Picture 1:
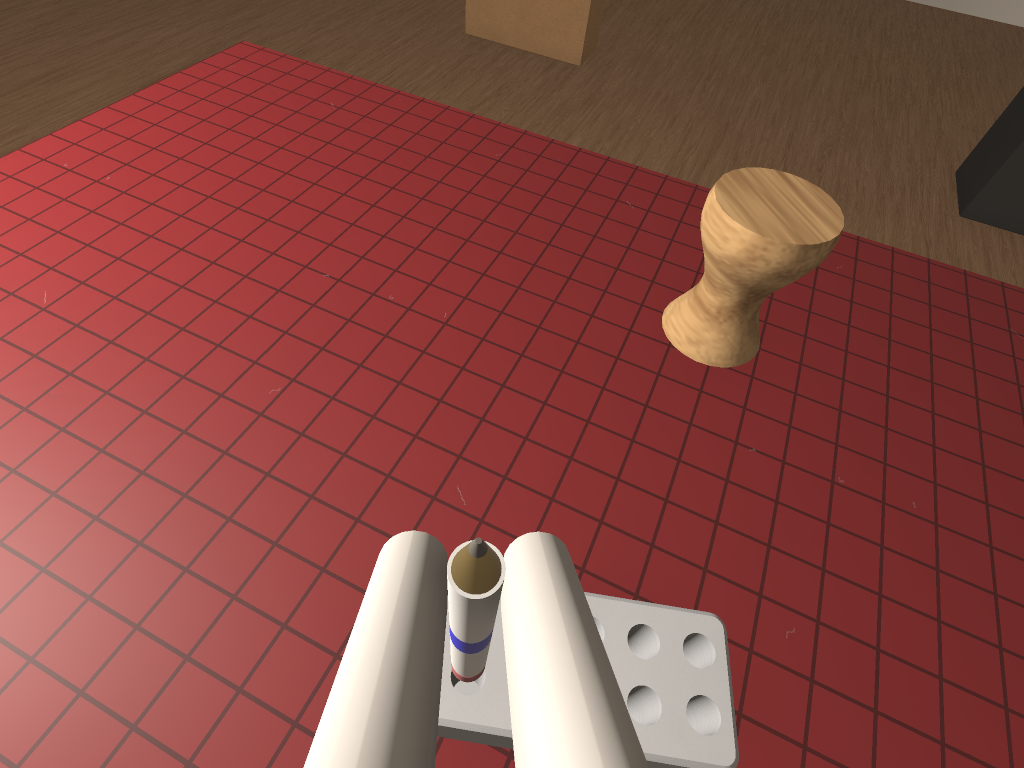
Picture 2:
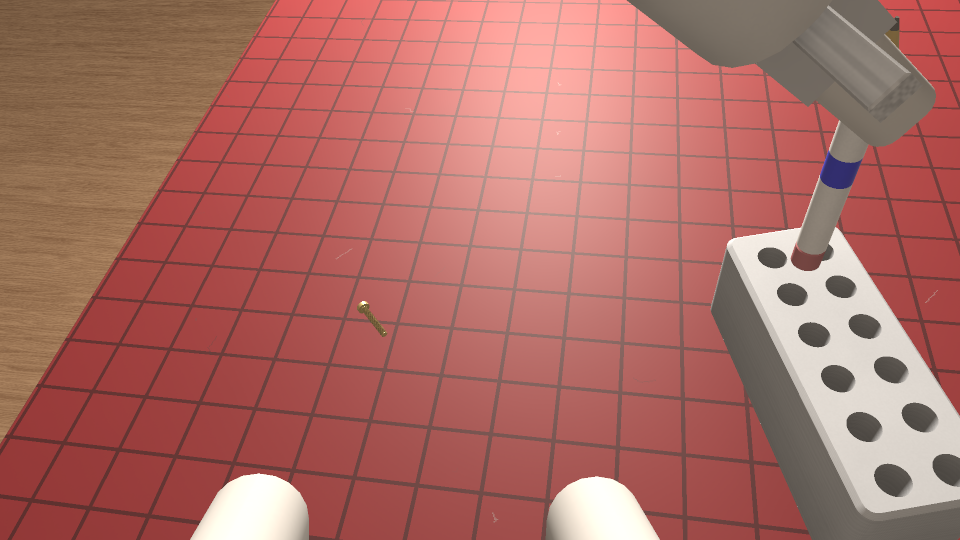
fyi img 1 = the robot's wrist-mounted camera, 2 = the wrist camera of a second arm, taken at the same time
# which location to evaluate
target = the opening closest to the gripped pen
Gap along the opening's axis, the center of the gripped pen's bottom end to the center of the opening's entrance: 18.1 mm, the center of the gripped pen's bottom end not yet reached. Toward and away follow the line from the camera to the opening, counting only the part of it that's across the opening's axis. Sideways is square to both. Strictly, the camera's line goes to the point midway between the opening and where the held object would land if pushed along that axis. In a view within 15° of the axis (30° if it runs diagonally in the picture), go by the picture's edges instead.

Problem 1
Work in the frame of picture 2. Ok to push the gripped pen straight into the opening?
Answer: Yes. It's lined up and straight, so guide it straight in.

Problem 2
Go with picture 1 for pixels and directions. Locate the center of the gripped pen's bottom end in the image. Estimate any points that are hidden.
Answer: [468, 663]

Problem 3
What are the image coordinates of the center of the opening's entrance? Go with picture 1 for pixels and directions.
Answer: [468, 675]

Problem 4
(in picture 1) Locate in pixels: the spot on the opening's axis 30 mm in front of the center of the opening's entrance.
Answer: [469, 656]

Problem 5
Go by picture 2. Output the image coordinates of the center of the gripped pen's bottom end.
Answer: [804, 262]

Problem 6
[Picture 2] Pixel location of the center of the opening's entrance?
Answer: [792, 294]

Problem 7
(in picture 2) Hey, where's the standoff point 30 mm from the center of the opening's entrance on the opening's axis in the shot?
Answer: [813, 240]

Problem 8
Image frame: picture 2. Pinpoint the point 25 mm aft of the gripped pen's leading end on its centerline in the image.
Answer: [823, 213]

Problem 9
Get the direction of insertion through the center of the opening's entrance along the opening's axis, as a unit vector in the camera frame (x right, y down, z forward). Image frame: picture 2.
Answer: [0.07, 0.65, 0.75]

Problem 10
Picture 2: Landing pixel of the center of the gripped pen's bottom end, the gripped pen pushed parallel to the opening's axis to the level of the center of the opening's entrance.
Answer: [792, 293]

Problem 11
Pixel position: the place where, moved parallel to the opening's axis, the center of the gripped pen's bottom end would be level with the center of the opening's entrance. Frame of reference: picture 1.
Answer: [467, 674]
